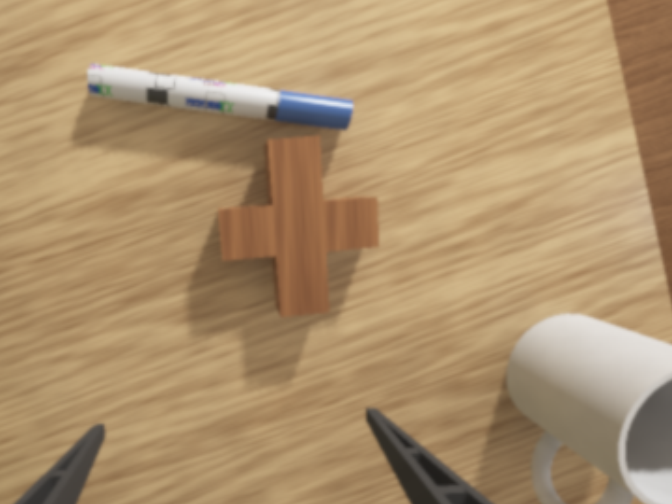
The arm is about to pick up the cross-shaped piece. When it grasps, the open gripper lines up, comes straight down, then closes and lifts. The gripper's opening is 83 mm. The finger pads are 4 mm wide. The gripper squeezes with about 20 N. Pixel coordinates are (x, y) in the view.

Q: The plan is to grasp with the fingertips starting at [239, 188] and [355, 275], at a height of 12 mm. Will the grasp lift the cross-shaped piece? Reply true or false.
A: true
